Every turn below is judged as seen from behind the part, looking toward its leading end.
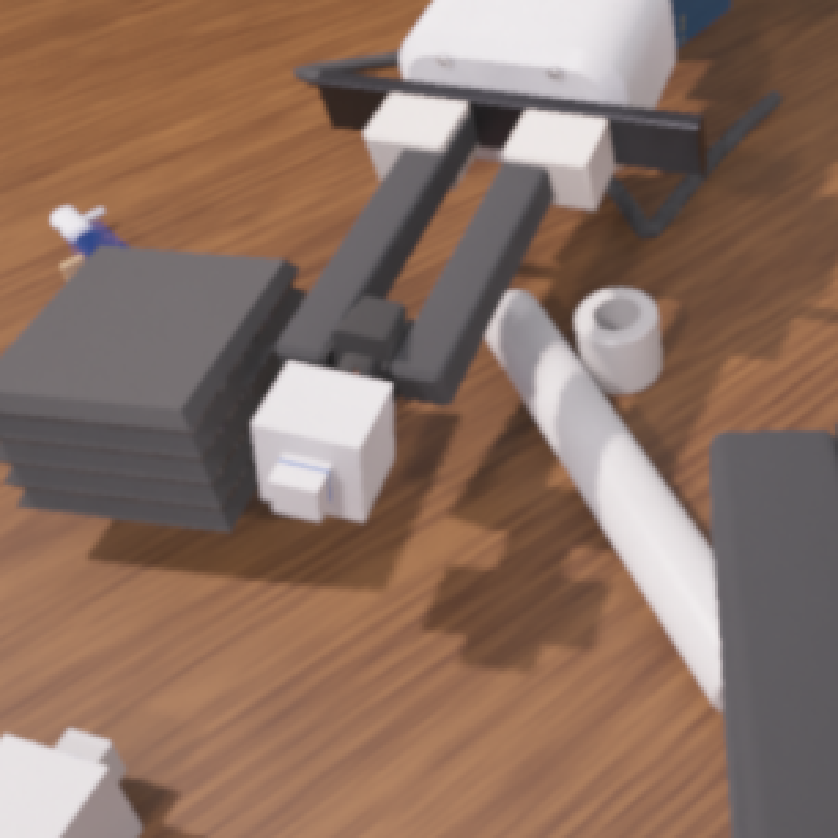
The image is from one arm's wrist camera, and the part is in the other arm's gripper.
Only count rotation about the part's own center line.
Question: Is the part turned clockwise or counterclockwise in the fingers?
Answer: Counterclockwise

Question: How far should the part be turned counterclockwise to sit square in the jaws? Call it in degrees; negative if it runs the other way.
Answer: -10
